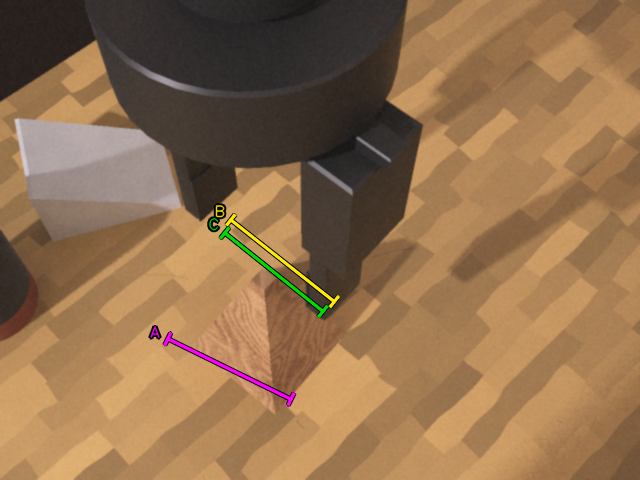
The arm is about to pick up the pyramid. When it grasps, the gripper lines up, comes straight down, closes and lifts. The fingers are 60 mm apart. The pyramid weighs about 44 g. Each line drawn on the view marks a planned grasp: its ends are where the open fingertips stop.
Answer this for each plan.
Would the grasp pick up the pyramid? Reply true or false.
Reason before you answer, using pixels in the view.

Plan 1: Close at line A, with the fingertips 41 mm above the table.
Open fingertips: (167, 338) and (290, 399)
Way in: clear.
Between the pads: nothing. They close 7 mm to the side of it.
Answer: false
